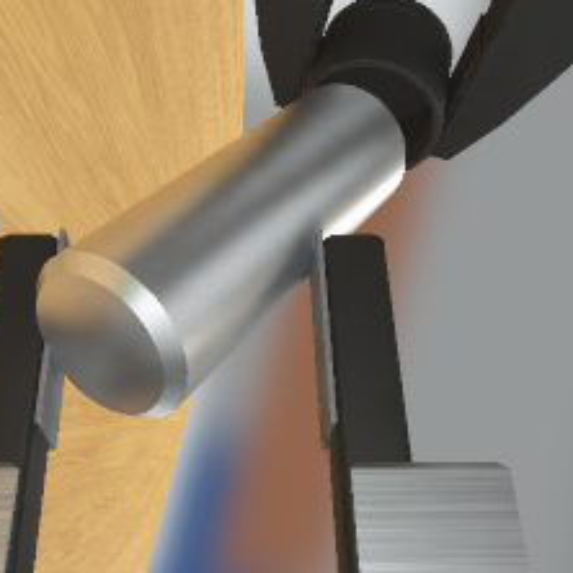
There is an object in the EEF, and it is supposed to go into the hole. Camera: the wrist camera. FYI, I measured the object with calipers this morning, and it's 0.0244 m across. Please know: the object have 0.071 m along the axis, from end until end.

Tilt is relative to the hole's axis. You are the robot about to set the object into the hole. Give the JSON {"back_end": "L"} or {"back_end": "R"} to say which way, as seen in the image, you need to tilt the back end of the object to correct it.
{"back_end": "R"}
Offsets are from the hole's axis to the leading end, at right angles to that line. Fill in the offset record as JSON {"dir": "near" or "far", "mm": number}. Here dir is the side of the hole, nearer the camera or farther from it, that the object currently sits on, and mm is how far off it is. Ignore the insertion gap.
{"dir": "near", "mm": 1}
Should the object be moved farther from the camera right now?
Yes
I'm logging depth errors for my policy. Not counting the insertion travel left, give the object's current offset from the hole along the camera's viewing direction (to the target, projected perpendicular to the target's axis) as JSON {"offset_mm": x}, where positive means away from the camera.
{"offset_mm": -1}
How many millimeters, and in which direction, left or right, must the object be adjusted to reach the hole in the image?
2 mm, right
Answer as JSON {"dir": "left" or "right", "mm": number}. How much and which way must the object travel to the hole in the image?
{"dir": "right", "mm": 2}
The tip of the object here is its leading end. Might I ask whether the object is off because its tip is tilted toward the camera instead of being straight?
No
